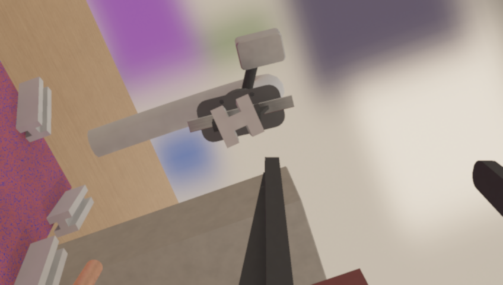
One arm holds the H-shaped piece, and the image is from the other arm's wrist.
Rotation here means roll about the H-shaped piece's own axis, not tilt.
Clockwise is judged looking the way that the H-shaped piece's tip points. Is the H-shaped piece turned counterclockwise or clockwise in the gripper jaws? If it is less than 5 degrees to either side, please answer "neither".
Clockwise
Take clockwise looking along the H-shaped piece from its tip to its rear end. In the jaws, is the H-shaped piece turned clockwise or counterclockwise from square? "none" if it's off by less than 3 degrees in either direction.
Counterclockwise
